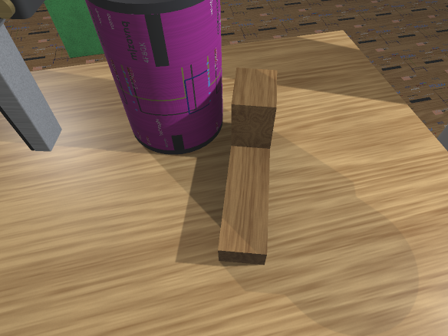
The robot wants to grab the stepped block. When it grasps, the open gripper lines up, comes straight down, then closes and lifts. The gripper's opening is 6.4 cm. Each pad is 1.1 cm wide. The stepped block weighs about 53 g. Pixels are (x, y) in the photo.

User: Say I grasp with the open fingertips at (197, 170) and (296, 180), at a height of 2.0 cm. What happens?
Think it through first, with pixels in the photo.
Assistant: Way in: clear.
Between the pads: nothing. They close 0.4 cm short of it.
Answer: The fingers miss it, and close on air.
